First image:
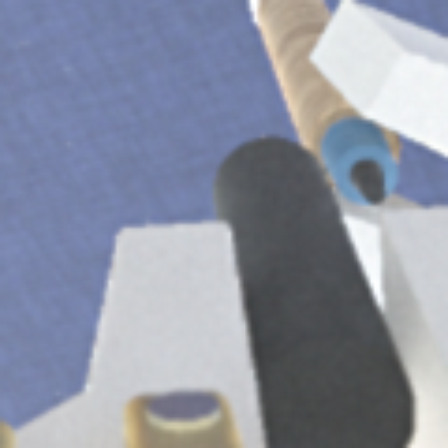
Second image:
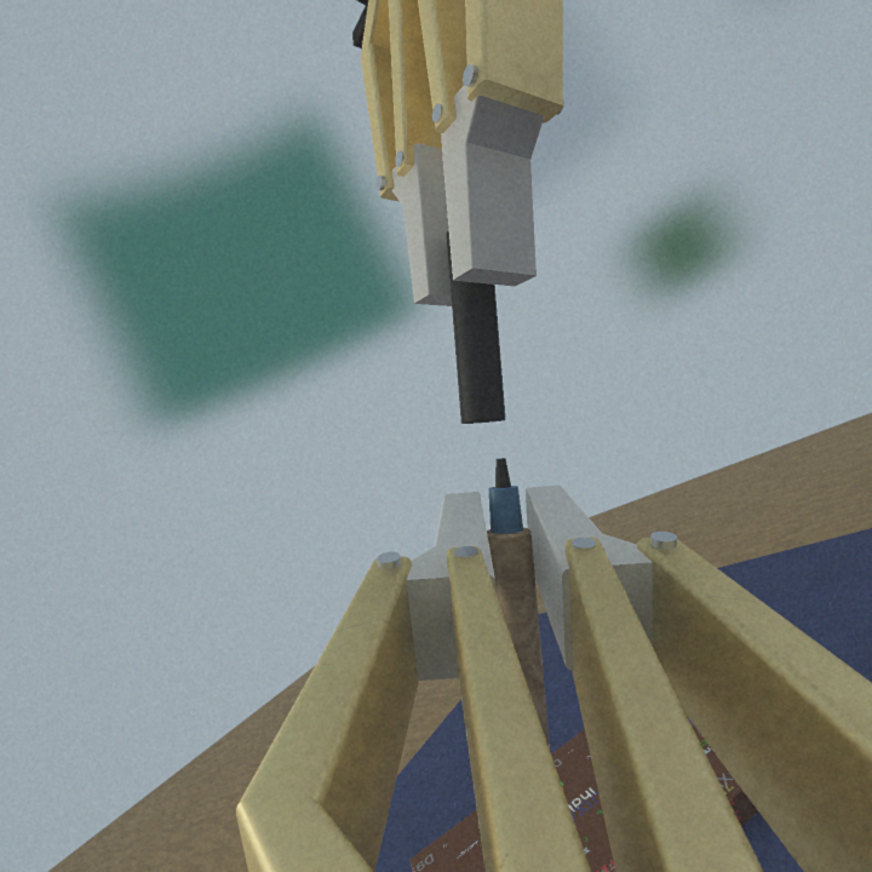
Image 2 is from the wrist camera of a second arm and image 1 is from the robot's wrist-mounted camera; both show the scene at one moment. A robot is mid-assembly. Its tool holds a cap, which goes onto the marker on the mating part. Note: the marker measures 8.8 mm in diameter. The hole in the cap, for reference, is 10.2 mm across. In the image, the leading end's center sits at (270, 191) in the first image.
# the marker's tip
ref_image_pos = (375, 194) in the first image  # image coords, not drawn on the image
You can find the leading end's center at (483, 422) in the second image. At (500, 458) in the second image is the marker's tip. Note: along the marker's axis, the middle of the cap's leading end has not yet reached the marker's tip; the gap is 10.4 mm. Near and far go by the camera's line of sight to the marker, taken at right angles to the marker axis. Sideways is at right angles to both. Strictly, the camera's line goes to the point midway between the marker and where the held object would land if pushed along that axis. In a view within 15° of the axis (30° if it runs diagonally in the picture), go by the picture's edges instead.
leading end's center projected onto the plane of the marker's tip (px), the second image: (486, 457)
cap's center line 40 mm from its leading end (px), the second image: (472, 287)
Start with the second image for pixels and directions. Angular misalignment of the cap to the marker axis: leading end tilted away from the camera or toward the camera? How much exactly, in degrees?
0°
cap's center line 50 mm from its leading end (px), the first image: (323, 380)
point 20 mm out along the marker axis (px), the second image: (494, 383)
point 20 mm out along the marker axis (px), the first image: (403, 253)
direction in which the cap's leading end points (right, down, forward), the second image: [0.08, 1.00, -0.02]
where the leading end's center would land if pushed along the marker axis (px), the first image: (262, 163)
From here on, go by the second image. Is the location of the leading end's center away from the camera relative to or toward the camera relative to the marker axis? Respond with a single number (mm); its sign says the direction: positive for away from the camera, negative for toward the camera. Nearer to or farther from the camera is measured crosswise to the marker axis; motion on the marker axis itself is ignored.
13.6
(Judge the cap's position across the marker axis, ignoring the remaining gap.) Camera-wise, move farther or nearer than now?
Nearer
